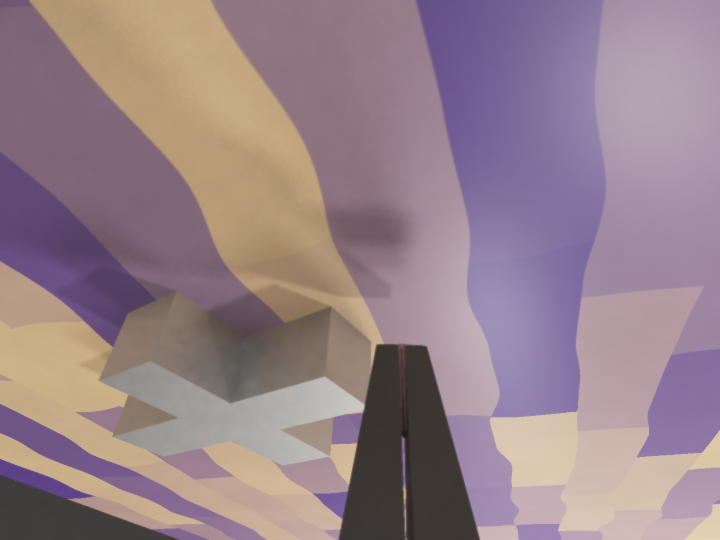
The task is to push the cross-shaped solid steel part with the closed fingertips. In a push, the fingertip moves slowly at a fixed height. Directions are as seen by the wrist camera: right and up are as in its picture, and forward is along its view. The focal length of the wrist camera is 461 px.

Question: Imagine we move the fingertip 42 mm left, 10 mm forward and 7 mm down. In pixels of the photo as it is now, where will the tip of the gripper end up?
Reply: (262, 363)

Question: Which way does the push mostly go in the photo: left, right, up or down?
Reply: left

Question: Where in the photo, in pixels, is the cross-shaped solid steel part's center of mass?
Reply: (237, 390)

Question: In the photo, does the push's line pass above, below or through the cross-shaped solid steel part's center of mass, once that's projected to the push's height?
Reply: Above it

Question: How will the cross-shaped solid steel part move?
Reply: It slides, and turns counterclockwise by about 15° (seen from above).

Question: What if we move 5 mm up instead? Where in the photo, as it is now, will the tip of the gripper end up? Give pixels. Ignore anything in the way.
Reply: (400, 329)

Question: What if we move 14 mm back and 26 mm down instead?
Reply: (405, 456)

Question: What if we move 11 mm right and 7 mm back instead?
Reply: (443, 352)
